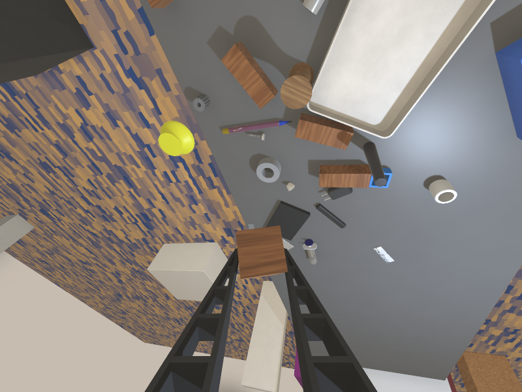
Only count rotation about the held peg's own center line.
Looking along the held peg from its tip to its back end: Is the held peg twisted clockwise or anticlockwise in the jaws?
clockwise
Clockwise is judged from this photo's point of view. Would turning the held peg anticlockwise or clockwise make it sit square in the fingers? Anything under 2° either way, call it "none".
clockwise
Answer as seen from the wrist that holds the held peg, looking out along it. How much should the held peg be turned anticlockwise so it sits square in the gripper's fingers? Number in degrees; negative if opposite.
-8
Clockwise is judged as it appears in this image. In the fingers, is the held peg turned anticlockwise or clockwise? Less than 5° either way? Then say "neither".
anticlockwise
